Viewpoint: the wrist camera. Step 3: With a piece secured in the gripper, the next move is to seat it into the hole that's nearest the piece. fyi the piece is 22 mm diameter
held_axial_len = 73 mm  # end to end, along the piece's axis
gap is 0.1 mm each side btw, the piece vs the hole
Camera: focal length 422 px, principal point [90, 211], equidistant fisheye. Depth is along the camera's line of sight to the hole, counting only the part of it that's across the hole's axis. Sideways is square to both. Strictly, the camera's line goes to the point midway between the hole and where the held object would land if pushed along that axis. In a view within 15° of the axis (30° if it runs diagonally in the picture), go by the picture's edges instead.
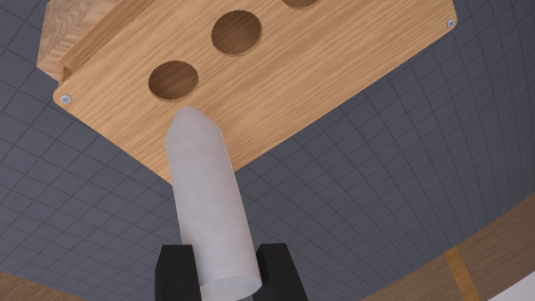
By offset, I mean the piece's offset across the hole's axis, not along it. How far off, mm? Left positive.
-1.5 mm

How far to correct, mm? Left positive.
1.5 mm

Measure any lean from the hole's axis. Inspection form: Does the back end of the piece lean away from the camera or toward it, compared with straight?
The back end leans 6° away from the camera.

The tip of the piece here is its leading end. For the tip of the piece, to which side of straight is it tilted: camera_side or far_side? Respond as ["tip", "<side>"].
["tip", "camera_side"]

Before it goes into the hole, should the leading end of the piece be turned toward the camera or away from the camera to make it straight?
away
